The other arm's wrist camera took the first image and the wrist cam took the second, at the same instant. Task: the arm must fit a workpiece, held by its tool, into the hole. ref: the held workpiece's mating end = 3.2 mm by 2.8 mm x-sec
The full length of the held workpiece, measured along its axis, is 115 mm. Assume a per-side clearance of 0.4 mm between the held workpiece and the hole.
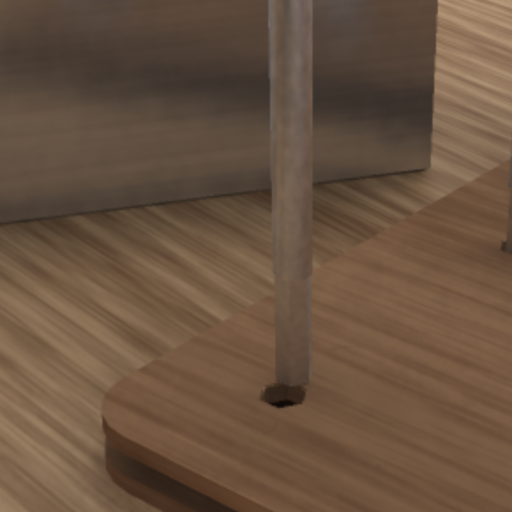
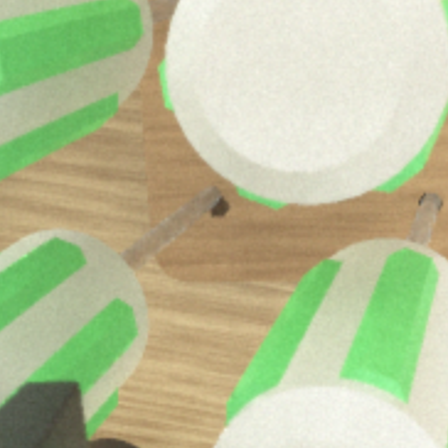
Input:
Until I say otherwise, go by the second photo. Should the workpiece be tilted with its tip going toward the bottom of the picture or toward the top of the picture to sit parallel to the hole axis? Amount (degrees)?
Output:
Up, 0.7°
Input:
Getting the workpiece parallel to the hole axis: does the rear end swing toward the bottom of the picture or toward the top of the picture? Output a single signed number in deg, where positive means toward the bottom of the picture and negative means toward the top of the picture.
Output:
0.7
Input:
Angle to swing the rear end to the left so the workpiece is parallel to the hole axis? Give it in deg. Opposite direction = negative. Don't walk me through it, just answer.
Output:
-0.8
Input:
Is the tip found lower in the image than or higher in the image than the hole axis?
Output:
Higher
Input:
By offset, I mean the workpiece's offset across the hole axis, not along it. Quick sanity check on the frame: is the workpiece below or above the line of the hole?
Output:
Above
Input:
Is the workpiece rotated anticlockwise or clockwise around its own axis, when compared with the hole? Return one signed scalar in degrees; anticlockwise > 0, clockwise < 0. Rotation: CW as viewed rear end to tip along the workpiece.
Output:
0.4
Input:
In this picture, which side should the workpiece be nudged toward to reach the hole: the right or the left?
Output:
It should be nudged toward the right.
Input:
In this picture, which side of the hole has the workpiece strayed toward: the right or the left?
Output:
It has strayed toward the left.
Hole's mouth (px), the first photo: (283, 394)
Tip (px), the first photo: (293, 379)
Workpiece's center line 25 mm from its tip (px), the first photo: (291, 92)
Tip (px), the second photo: (212, 194)
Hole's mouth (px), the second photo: (218, 207)
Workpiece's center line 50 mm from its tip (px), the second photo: (112, 276)
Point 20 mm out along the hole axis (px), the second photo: (186, 237)
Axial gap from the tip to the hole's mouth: 0.0002 m
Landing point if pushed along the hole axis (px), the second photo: (212, 194)
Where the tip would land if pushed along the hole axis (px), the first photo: (294, 380)
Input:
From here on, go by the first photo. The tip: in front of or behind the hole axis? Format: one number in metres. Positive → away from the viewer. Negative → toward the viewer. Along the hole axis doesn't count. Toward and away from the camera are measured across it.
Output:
0.0021
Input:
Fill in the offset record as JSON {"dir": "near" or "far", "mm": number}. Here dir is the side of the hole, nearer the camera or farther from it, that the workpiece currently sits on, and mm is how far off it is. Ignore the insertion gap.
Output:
{"dir": "far", "mm": 2.1}
